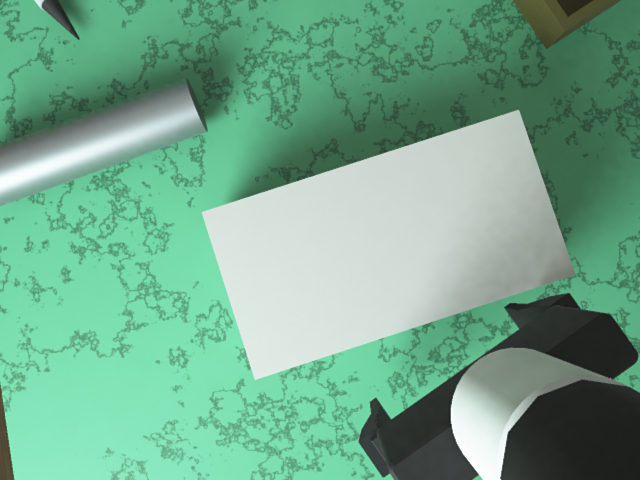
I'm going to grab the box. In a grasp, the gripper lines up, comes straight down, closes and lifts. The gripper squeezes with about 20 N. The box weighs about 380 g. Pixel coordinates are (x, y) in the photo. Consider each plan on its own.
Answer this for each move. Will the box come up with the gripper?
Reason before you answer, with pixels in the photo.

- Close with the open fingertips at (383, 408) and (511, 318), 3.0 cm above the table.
Way in: clear.
Between the pads: nothing. They close 1.1 cm to the side of it.
Answer: No.

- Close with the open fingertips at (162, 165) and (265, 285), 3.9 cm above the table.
Way in: a finger hits the box at (273, 277).
Answer: No.
